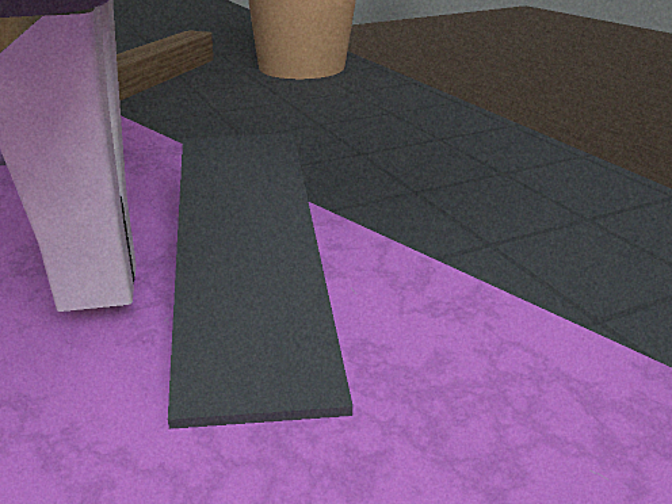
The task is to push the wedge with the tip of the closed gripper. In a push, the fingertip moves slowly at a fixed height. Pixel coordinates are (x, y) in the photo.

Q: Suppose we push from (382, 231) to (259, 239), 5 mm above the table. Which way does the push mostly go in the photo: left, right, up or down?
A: left

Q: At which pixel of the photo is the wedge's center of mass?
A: (245, 229)

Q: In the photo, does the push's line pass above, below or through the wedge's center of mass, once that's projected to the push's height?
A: Through it

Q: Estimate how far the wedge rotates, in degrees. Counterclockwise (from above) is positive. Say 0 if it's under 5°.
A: 0
